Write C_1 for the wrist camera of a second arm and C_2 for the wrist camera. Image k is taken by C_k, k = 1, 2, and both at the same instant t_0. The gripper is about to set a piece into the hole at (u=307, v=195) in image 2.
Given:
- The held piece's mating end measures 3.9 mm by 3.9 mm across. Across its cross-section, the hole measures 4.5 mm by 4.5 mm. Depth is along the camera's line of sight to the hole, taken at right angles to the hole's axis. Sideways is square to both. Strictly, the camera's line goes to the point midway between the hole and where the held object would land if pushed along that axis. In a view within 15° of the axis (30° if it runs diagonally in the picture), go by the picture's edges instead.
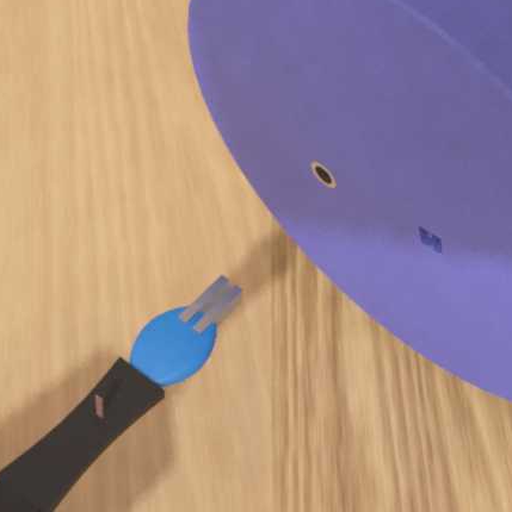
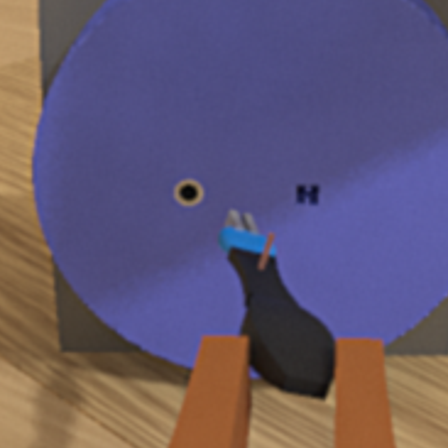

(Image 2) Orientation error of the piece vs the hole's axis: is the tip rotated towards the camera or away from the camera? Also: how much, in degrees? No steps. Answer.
Away, 6.9 degrees

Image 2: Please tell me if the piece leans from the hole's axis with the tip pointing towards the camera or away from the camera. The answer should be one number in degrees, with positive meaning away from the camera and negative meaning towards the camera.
6.9

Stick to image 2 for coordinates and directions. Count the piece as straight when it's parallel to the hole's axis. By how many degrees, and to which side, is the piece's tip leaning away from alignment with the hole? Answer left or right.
8.6 degrees, left

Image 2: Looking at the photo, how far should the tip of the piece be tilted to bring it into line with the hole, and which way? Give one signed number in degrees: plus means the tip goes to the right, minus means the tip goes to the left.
8.6°

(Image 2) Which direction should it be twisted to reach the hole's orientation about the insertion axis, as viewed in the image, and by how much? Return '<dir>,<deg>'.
counterclockwise,16.8

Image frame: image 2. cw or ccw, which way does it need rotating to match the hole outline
ccw

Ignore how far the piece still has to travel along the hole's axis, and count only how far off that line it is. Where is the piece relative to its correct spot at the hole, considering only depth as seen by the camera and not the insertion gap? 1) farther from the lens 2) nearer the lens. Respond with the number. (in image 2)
2

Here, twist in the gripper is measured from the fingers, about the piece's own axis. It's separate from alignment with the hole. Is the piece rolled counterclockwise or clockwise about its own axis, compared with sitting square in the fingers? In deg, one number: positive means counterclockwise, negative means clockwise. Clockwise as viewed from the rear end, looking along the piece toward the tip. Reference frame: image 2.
-18.8
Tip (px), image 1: (231, 288)
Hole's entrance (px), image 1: (430, 240)
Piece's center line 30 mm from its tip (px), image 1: (64, 454)
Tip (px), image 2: (236, 222)
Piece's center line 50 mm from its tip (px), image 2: (289, 347)
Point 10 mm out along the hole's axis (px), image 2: (310, 217)
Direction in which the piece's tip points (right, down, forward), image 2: [-0.25, -0.46, 0.85]
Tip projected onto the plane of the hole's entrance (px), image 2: (238, 159)
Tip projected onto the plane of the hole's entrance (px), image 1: (359, 172)
